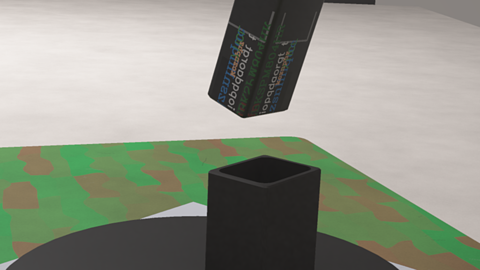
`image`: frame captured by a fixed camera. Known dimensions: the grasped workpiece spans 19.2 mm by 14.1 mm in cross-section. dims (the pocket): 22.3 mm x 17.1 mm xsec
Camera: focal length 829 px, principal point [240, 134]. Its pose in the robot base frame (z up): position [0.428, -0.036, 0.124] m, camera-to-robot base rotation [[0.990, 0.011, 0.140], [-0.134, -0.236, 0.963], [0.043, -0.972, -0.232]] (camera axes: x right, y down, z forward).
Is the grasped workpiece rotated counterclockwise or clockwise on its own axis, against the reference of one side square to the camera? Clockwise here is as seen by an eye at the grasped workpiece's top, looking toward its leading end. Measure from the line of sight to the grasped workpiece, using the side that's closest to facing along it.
Clockwise
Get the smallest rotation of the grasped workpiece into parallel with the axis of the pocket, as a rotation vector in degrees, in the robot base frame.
[-12, -12, 0]
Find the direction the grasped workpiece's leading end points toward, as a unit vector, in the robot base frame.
[-0.21, 0.21, -0.96]
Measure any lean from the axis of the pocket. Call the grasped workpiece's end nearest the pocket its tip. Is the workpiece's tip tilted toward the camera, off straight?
No.
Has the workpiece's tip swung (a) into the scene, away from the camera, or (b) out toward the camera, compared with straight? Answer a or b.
a
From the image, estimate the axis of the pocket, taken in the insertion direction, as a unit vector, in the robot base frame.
[0.00, 0.00, -1.00]
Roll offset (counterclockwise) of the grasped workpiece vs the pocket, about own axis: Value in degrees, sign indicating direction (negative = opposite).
-2
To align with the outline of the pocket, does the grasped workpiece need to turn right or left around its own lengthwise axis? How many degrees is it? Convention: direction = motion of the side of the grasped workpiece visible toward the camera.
Right, 2°
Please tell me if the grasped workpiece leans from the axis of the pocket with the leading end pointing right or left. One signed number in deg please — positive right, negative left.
-14
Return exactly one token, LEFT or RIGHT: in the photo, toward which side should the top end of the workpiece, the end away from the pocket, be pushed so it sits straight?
LEFT
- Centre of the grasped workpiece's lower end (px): [247, 103]
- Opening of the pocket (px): [265, 169]
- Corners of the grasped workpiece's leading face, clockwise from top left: [208, 96], [252, 90], [285, 110], [242, 118]
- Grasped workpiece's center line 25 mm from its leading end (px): [275, 15]
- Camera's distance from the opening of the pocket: 22.1 cm
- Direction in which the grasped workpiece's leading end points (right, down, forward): [-0.27, 0.88, 0.40]
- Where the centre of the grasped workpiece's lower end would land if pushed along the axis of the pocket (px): [244, 167]
